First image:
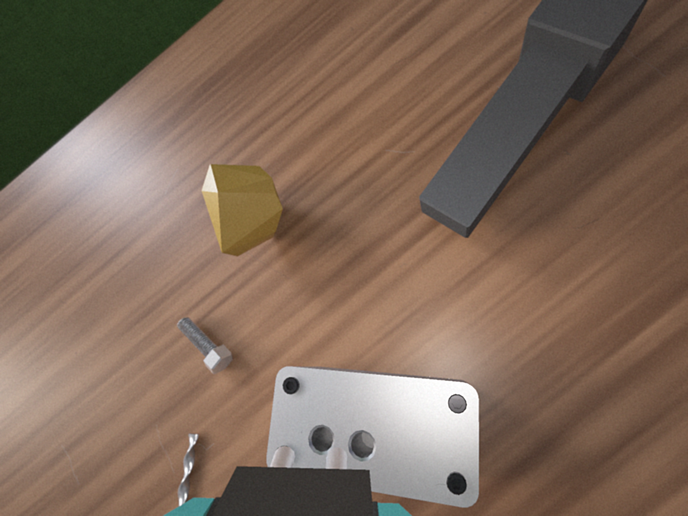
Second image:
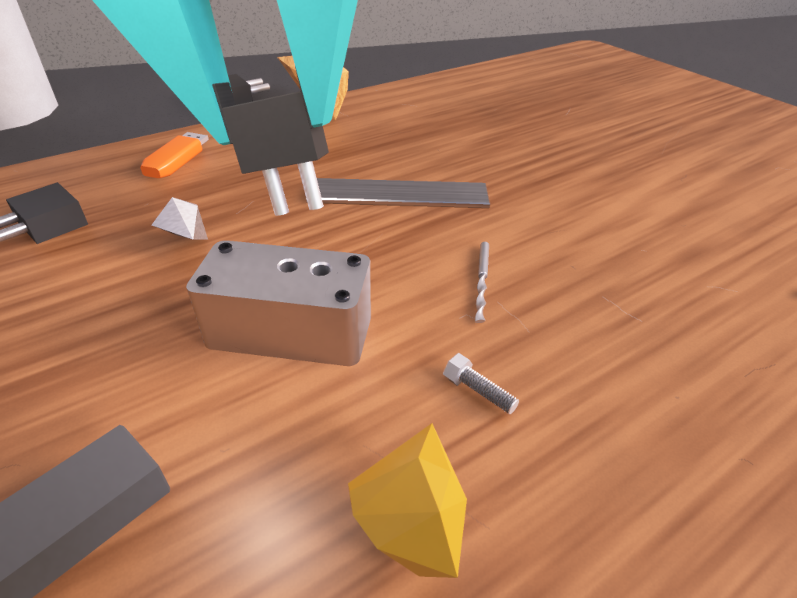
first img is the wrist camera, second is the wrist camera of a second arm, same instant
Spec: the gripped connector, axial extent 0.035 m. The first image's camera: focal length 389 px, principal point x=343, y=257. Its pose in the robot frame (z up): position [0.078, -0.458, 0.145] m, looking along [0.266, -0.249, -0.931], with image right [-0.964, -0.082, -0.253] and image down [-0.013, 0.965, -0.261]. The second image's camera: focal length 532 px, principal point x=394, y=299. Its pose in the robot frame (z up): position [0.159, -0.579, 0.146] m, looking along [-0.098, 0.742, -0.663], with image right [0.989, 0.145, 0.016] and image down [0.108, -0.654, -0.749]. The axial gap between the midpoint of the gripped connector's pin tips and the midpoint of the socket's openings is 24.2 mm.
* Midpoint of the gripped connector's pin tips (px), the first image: x=310, y=456
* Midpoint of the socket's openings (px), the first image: x=341, y=442
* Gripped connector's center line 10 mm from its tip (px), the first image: x=305, y=483
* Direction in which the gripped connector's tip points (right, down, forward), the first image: [0.02, -0.03, 1.00]
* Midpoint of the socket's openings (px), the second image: x=304, y=267
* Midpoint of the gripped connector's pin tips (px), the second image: x=299, y=210
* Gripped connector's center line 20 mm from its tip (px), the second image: x=282, y=148
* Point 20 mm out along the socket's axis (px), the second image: x=298, y=219
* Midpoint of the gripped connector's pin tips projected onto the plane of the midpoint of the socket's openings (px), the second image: x=306, y=268
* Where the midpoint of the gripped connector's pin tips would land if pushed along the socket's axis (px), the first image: x=338, y=438

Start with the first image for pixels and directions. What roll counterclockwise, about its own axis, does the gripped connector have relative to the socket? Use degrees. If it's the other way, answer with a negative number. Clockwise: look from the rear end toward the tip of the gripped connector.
+1

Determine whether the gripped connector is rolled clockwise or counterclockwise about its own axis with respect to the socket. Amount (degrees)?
1° counterclockwise

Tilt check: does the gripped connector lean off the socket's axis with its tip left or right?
Left

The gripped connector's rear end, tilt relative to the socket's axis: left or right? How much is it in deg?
13° right

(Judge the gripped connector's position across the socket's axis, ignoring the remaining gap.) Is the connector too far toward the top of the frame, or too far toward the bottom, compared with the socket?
Too far toward the top

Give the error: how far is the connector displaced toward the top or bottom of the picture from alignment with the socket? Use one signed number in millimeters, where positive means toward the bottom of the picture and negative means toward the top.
-1.0 mm

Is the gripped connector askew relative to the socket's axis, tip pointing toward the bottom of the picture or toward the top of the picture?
Up

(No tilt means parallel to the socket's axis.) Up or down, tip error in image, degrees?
Up 17°

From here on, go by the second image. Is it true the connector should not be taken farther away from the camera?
No
